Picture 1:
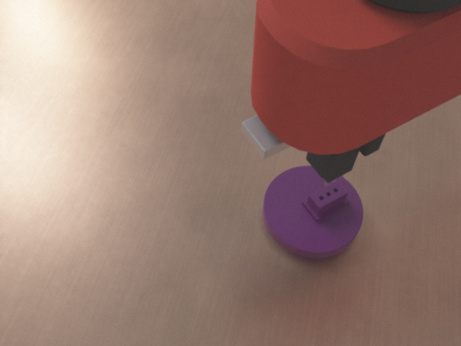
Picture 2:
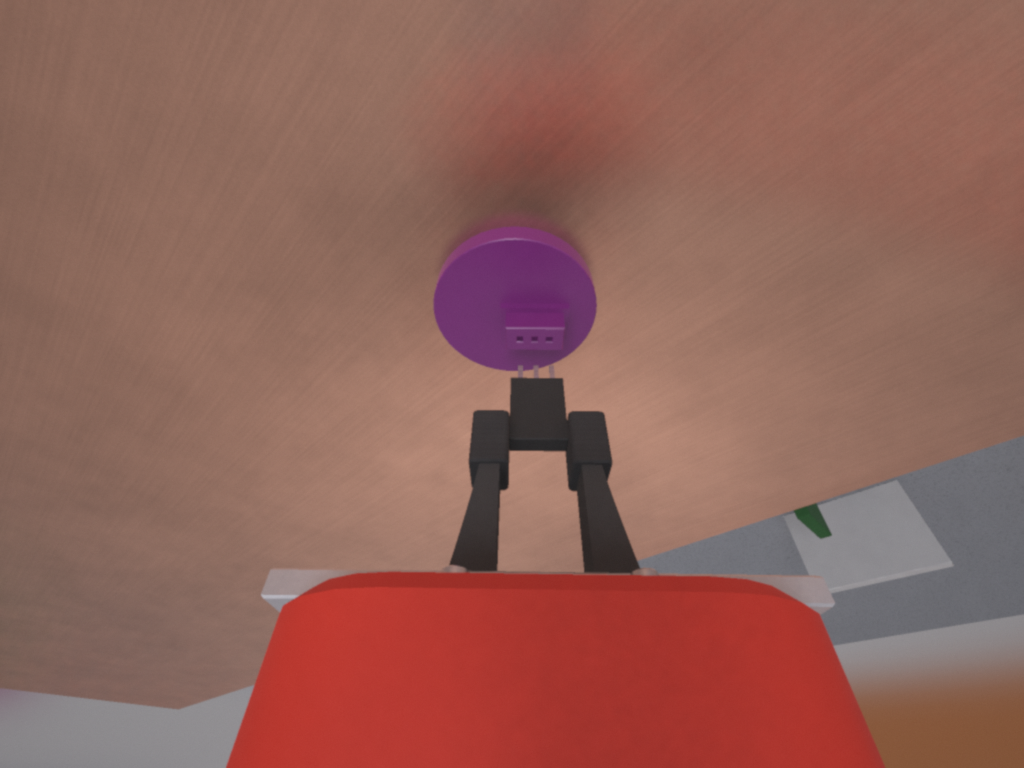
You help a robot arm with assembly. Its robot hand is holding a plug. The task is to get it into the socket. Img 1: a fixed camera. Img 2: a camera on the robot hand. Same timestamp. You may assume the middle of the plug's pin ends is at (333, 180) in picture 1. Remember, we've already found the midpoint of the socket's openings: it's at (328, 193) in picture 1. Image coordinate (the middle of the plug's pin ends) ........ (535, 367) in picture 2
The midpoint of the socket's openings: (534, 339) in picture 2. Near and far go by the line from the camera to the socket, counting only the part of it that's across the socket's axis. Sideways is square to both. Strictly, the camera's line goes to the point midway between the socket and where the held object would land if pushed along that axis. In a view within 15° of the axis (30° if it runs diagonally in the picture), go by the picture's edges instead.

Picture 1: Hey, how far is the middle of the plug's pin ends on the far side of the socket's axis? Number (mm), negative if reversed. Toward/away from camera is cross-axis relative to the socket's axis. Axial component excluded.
0.1
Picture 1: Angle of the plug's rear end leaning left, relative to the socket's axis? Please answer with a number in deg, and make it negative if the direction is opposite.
0
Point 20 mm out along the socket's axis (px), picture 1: (335, 174)
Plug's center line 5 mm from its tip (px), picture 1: (335, 175)
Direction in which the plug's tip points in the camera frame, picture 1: [-0.02, 0.57, 0.82]
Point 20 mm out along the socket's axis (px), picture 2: (535, 380)
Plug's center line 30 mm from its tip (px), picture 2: (538, 441)
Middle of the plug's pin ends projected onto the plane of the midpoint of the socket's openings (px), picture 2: (535, 339)
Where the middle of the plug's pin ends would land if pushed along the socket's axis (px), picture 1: (328, 193)
